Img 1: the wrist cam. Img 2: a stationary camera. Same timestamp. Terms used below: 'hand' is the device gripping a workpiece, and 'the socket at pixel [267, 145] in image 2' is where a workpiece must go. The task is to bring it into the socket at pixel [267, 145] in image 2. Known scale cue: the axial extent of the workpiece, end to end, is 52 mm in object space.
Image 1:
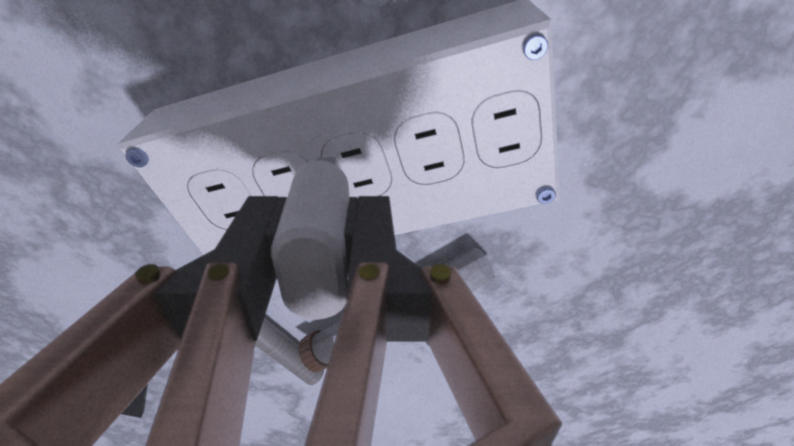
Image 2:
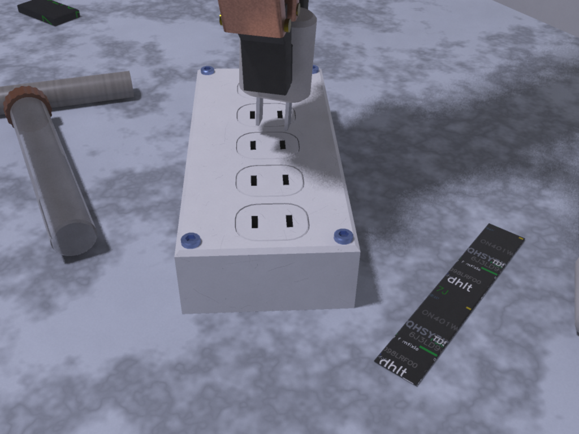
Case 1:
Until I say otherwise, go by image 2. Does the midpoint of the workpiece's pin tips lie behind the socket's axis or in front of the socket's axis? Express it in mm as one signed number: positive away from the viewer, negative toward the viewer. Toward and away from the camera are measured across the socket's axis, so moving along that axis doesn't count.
9
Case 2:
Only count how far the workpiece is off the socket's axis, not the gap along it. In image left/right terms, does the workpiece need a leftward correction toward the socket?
Yes
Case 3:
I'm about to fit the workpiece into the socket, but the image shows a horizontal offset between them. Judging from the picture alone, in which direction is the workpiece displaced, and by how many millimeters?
Right, 2 mm.
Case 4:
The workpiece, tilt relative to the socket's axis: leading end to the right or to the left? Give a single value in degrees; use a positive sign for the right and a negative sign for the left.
-2.4
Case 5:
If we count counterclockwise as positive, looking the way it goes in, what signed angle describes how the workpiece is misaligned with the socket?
-15.8°
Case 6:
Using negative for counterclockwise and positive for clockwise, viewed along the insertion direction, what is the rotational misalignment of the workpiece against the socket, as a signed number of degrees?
+15.8°
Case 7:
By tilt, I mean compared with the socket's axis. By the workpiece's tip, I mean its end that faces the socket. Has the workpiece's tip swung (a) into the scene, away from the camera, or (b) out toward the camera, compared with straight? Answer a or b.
a
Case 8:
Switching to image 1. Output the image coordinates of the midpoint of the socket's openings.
[357, 168]
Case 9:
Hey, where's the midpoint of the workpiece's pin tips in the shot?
[328, 175]
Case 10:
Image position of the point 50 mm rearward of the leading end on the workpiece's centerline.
[311, 276]
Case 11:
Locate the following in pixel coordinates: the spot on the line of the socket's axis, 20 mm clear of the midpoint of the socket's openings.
[352, 202]
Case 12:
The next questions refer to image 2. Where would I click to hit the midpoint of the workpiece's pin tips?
[273, 124]
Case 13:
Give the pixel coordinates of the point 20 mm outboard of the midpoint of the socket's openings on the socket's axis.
[267, 103]
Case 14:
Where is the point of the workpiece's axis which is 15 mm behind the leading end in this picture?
[274, 95]
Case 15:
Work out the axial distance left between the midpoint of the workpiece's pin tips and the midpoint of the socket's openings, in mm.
5 mm
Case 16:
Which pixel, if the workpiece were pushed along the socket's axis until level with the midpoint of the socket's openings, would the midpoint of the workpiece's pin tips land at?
[273, 133]
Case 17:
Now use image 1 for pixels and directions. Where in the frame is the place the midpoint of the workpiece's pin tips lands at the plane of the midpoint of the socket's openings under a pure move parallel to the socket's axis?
[330, 168]
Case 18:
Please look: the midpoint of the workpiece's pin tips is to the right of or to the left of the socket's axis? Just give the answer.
Left
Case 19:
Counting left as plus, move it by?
-9 mm
